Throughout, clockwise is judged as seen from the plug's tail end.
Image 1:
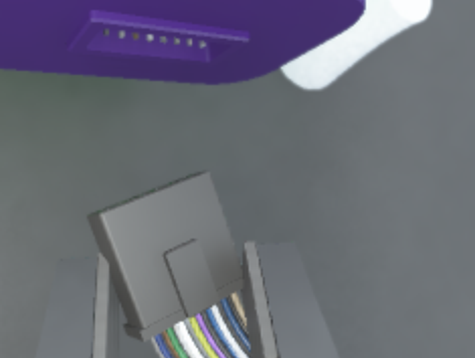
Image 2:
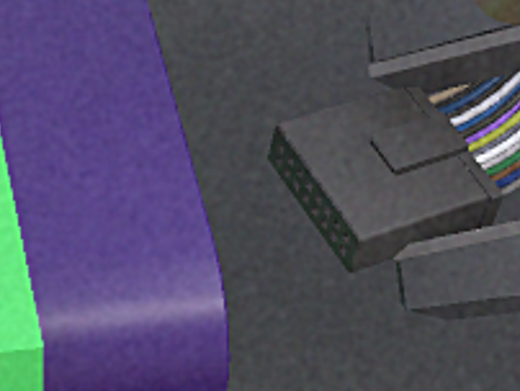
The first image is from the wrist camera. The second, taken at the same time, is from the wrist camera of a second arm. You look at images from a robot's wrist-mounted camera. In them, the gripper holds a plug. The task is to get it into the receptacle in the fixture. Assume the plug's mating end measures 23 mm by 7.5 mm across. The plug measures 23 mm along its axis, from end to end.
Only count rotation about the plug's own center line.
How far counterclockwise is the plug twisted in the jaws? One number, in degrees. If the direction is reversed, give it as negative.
-28.2
